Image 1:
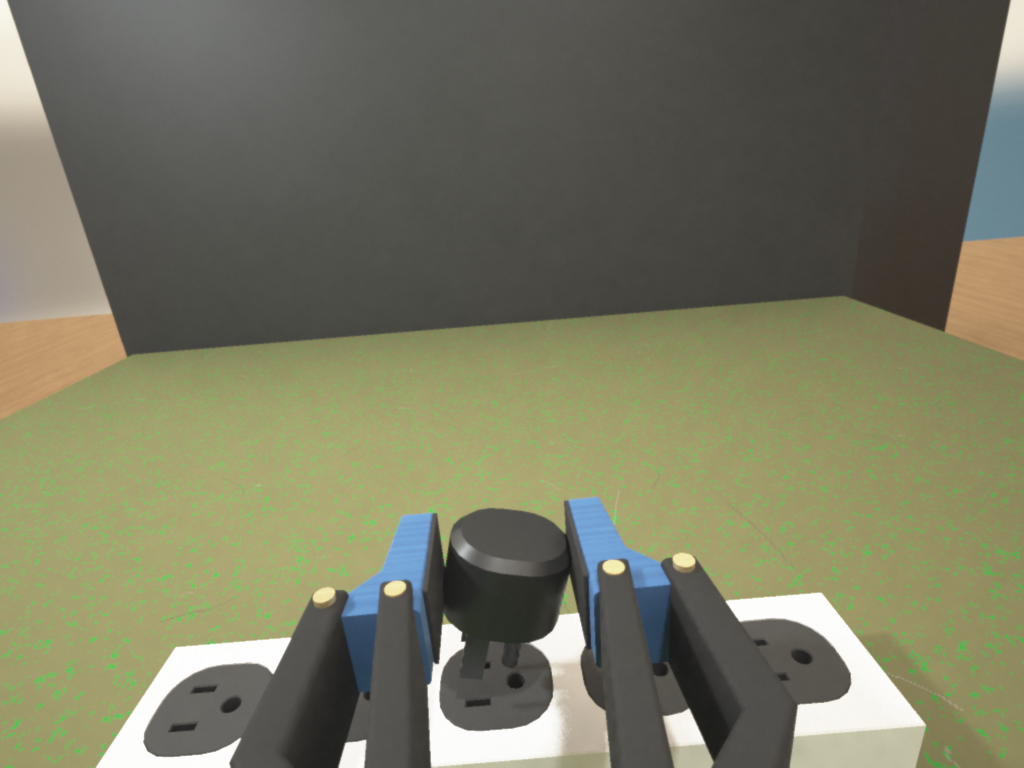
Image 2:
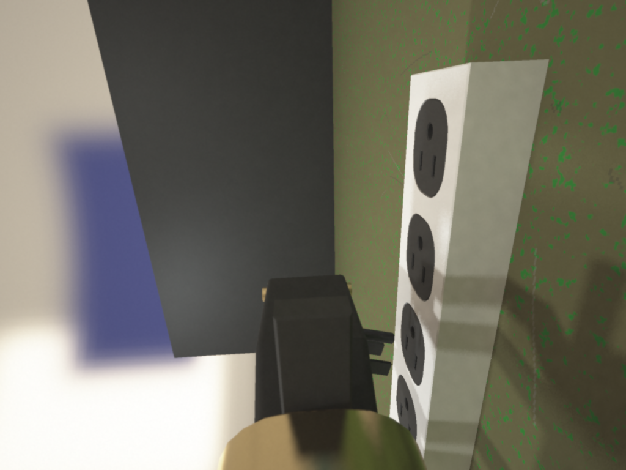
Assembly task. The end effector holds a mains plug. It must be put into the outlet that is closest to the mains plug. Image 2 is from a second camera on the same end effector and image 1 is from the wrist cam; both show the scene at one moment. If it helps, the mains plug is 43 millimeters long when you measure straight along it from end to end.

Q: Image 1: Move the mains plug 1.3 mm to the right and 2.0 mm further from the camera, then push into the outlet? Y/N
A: No. Swing the mains plug's tail end 14° to the left, pivoting on its leading end. Then make that move, and push it straight in.
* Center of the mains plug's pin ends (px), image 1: (488, 660)
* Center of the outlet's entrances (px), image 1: (496, 681)
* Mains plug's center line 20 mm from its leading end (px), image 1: (499, 604)
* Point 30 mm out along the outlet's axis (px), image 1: (486, 600)
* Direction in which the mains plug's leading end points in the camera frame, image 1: [-0.16, 0.93, 0.34]
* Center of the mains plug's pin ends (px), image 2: (389, 349)
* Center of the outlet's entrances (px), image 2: (411, 342)
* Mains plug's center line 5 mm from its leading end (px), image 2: (378, 347)
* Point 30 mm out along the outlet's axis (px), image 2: (344, 347)
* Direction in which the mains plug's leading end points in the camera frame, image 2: [0.98, 0.17, 0.11]
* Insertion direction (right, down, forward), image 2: [1.00, -0.05, 0.03]
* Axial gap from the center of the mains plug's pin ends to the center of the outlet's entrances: 10.5 mm
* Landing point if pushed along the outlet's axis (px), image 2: (412, 347)
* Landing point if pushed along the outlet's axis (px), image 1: (492, 688)
